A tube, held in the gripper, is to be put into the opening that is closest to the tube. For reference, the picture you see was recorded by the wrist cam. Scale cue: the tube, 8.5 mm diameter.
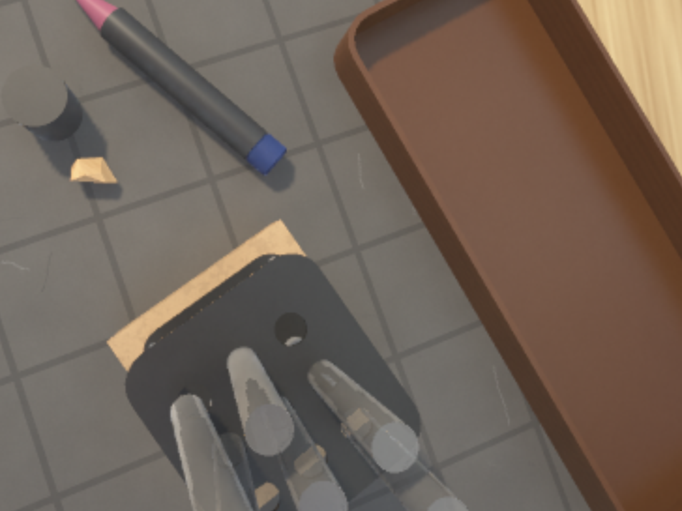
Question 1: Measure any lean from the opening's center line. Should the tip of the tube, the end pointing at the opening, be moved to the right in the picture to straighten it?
Yes

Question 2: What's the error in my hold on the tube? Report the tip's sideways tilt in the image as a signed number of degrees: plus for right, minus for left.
-8°

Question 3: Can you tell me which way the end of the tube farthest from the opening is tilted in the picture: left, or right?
Right

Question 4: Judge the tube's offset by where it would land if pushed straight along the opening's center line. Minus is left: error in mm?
-2 mm

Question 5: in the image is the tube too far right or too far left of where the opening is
too far left
